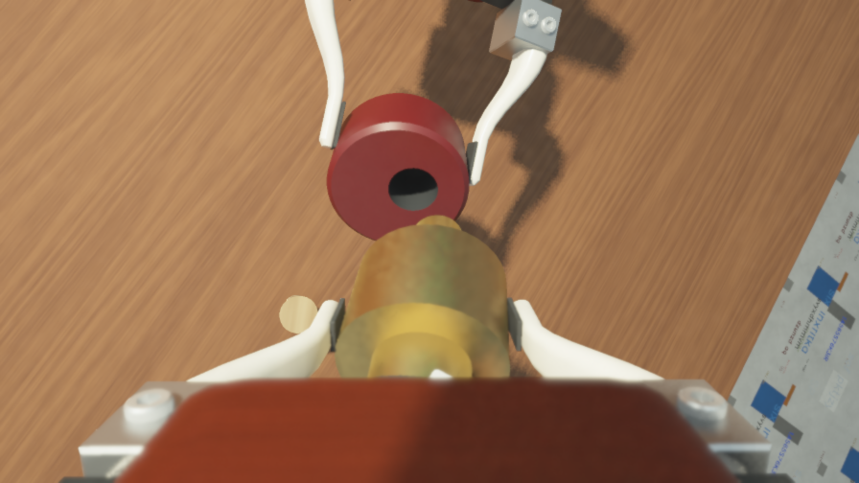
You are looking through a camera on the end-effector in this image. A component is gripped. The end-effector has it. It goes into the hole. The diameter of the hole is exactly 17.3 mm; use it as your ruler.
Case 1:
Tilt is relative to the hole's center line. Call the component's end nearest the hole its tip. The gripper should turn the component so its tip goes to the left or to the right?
So the tip goes to the left.
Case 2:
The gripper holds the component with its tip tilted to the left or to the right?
The tip is tilted to the right.
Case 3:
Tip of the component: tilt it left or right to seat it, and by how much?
Left by 5.4°
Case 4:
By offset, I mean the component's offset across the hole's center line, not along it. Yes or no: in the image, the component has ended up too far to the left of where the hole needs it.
No
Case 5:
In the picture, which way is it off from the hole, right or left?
right
